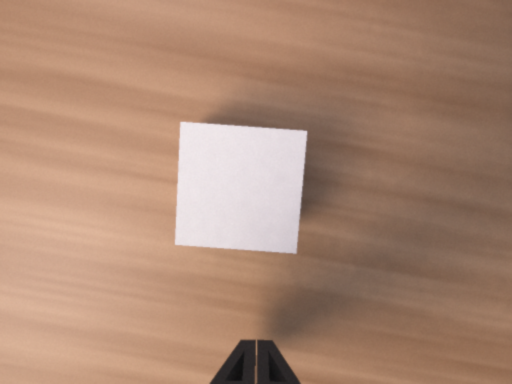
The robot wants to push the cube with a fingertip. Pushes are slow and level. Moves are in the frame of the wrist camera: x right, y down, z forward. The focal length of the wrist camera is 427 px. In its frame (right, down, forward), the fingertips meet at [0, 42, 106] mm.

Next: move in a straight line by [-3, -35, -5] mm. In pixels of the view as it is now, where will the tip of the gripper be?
[244, 219]

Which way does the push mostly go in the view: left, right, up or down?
up

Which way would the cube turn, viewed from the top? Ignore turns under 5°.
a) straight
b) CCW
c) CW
a
